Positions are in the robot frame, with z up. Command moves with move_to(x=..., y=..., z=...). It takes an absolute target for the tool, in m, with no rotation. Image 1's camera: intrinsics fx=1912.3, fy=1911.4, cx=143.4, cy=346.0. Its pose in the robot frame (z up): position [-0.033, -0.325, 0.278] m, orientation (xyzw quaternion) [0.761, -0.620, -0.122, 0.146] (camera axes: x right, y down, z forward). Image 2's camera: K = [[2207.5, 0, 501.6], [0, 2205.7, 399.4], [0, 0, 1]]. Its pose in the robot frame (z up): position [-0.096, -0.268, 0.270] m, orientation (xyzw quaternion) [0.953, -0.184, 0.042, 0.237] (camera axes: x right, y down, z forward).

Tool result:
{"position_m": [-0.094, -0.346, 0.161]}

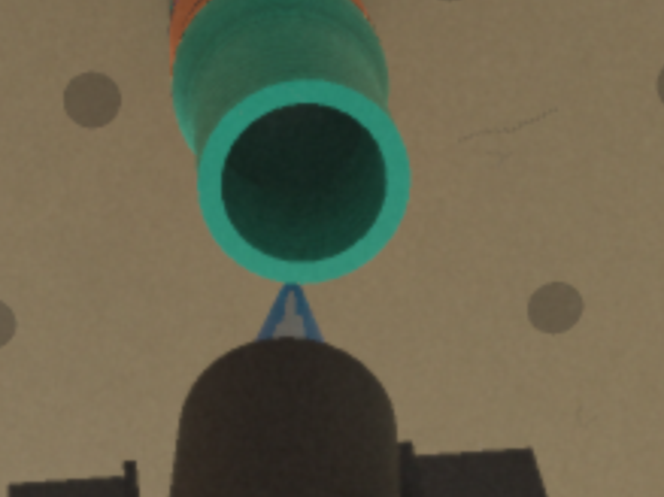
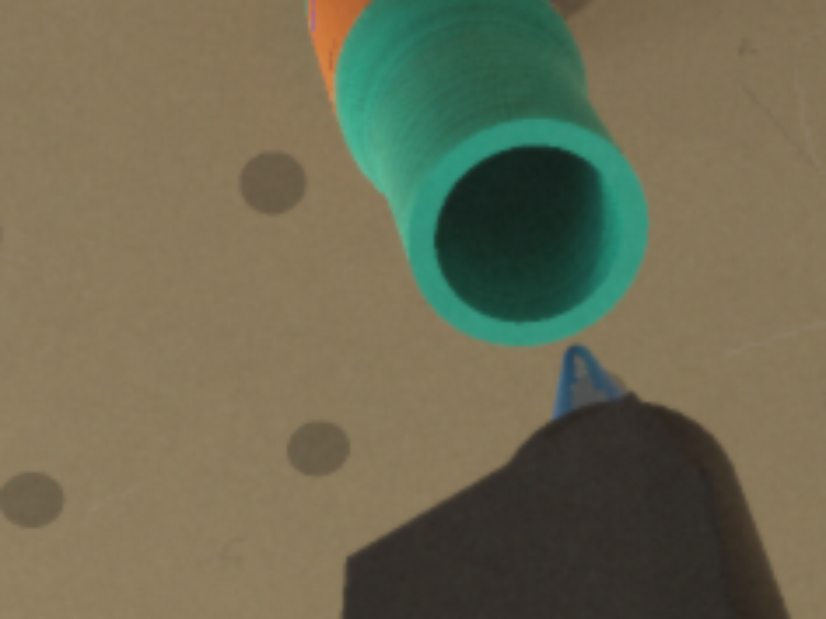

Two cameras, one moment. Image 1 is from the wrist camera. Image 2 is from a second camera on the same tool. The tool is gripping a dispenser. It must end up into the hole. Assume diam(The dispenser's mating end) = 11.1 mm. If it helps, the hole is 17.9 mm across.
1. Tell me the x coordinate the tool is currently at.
-0.094
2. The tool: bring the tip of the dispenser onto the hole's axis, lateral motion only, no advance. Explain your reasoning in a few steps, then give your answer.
Now at [-0.094, -0.346, 0.161]
Move by [0.001, -0.003, 0.000]
x: -0.094 + 0.001 = -0.093
y: -0.346 - 0.003 = -0.349
z: 0.161 + 0.000 = 0.161
So: move_to(x=-0.093, y=-0.349, z=0.161)
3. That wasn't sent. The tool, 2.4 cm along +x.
move_to(x=-0.070, y=-0.346, z=0.161)
